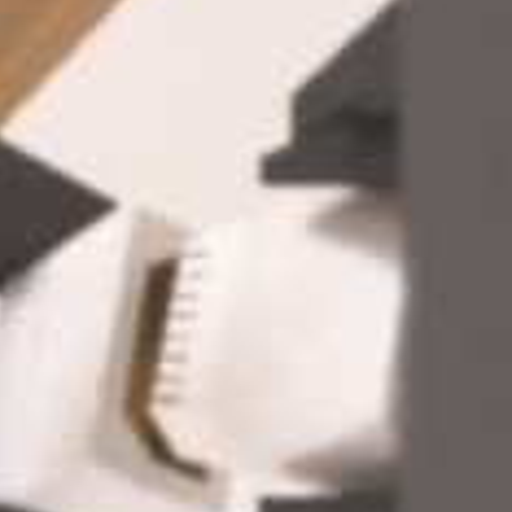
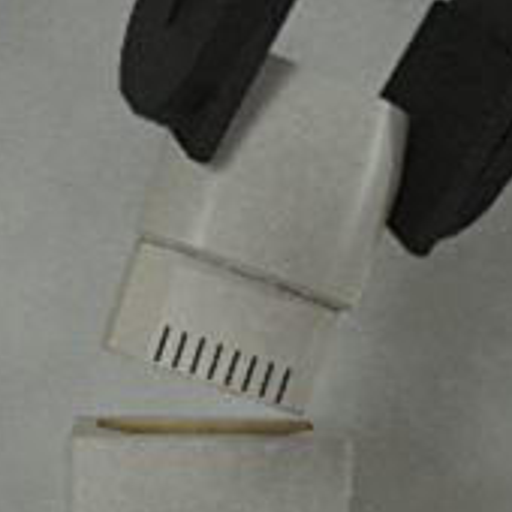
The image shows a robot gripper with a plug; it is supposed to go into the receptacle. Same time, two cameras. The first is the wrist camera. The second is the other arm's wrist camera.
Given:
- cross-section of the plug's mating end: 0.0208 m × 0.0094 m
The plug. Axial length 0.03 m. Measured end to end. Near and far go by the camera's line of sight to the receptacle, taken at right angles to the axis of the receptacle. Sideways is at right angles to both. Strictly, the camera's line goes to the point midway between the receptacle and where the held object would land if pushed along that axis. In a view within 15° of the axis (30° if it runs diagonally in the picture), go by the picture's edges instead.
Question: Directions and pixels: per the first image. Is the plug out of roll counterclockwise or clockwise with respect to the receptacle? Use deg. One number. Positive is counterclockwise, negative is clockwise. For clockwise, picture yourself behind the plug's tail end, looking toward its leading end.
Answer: +9
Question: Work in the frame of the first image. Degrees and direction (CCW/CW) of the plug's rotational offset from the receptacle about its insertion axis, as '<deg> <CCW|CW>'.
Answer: 9 CCW
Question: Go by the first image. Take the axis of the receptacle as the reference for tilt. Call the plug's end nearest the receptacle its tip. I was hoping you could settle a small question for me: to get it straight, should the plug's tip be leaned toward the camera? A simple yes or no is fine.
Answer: Yes
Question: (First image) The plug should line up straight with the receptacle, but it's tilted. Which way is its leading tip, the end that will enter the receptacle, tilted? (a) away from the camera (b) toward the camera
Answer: a
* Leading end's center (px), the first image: (209, 340)
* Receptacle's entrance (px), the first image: (179, 357)
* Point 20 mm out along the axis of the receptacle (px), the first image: (330, 280)
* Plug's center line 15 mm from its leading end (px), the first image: (322, 340)
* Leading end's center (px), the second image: (205, 382)
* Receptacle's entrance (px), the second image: (206, 426)
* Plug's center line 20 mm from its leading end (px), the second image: (272, 187)
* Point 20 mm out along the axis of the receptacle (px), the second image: (209, 220)
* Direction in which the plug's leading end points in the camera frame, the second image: [-0.33, 0.94, 0.09]
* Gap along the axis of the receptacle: 4.3 mm
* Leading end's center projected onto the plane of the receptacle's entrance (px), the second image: (204, 426)
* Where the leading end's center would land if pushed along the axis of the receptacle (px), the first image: (180, 355)
